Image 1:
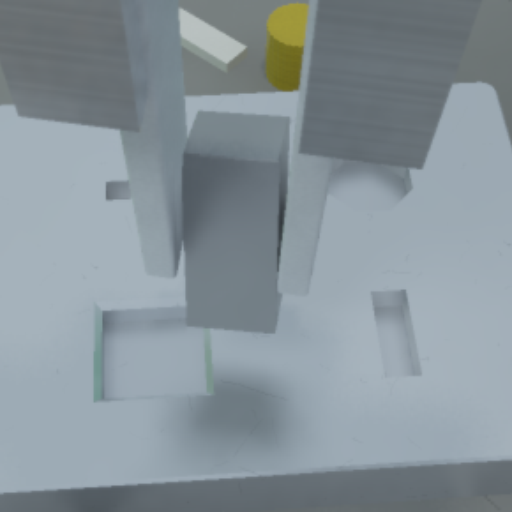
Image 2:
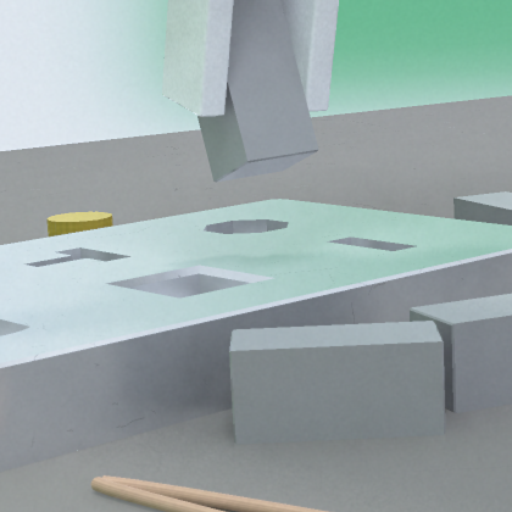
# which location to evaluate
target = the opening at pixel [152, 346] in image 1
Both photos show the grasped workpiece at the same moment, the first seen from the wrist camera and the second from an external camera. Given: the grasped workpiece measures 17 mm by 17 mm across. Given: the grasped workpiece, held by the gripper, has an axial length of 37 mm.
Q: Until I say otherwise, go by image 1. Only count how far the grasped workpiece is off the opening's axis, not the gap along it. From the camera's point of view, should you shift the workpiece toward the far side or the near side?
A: The far side

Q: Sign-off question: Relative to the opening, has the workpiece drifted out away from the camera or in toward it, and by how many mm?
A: In toward the camera, 5 mm

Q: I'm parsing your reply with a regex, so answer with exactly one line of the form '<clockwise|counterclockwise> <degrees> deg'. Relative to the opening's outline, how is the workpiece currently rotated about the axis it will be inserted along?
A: clockwise 12 deg

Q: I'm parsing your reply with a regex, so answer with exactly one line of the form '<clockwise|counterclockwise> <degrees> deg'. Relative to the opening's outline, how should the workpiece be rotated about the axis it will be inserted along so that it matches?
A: counterclockwise 12 deg

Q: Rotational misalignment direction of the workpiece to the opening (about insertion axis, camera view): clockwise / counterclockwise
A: clockwise

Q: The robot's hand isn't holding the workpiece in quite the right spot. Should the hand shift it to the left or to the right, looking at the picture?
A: It should shift it to the left.

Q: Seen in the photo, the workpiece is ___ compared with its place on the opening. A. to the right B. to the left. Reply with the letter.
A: A

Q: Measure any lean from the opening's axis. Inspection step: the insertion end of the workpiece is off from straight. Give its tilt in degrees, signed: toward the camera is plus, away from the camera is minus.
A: 20°

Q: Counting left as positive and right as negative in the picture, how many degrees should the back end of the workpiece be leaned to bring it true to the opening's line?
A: 2°
